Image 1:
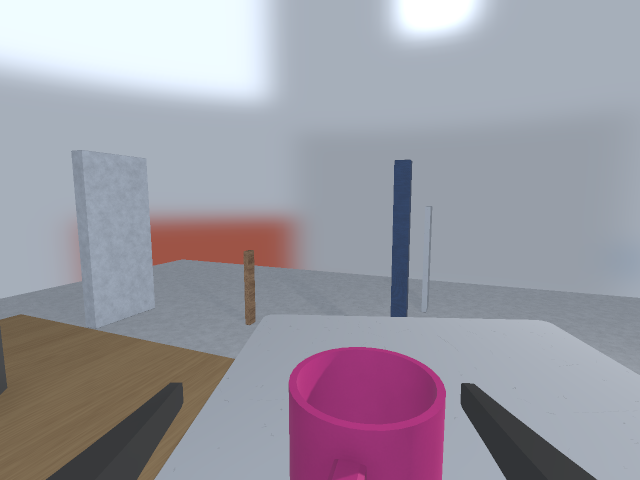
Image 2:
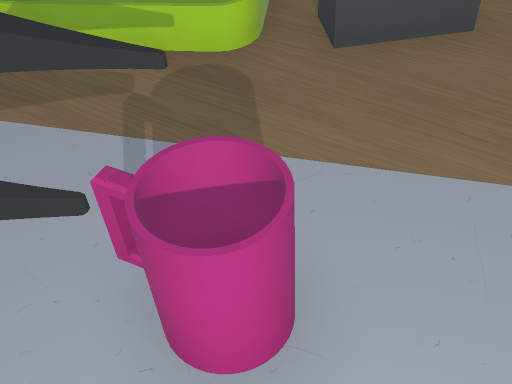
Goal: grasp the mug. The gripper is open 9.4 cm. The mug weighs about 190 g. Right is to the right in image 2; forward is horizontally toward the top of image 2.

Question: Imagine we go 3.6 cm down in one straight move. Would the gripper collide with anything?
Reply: No
